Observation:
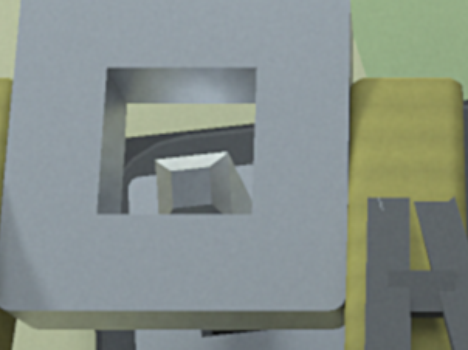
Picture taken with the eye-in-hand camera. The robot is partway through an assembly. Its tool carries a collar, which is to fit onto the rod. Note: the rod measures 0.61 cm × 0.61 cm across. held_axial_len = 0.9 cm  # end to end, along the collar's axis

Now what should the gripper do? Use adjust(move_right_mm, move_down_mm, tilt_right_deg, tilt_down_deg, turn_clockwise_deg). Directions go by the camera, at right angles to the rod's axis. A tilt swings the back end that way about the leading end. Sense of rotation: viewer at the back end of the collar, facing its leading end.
adjust(-0.8, 0.5, -1, 0, -6)
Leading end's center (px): [194, 171]
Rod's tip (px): [191, 187]
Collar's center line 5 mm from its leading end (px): [185, 154]
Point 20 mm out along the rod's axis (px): [146, 118]
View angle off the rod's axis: 17 deg
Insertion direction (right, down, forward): [0.02, 0.33, 0.94]
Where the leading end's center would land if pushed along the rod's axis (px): [200, 181]
